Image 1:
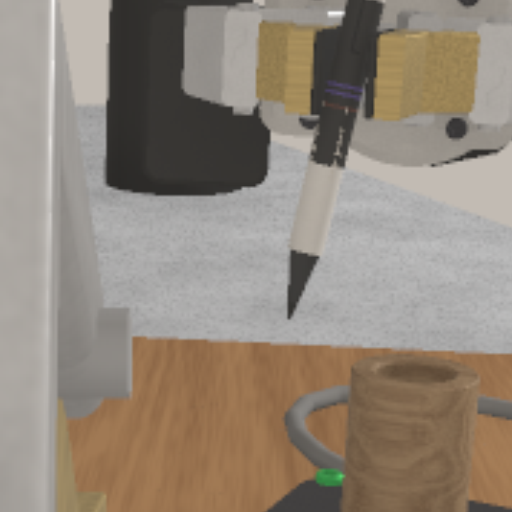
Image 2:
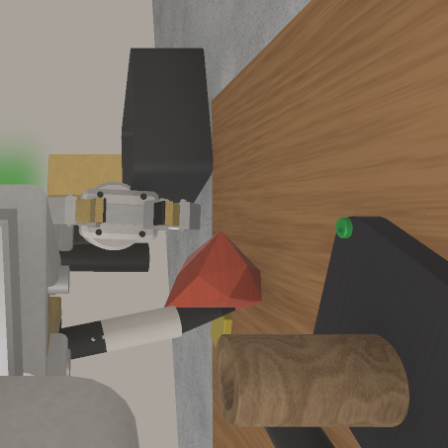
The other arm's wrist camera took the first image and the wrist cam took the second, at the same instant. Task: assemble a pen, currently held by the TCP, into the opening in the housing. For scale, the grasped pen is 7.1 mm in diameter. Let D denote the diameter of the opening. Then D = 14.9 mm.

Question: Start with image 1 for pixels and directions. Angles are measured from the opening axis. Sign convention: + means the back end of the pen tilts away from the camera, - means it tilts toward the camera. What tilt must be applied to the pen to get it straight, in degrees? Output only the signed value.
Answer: -6
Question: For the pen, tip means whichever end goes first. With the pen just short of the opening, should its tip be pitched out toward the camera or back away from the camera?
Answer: Back away from the camera
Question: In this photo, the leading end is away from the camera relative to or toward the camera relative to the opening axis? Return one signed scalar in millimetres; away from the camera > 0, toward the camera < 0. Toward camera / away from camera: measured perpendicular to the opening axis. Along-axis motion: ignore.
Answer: 19.0
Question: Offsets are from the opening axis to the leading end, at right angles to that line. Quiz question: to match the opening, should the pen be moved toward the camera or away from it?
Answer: Toward it
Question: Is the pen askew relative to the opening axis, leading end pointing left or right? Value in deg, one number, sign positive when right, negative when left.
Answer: -10
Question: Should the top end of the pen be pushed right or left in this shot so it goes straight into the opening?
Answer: Left.
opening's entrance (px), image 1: x=415, y=370
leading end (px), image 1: x=288, y=319
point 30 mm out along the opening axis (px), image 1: x=429, y=212
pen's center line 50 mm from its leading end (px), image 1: x=349, y=70
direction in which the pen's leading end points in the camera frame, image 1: [-0.22, 0.95, 0.22]
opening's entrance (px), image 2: x=225, y=378
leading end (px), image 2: x=234, y=309
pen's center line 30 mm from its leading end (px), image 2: x=109, y=334
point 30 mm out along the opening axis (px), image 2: x=117, y=378
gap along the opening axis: 3.6 mm
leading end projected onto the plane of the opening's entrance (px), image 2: x=250, y=309
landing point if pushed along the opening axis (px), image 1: x=287, y=336
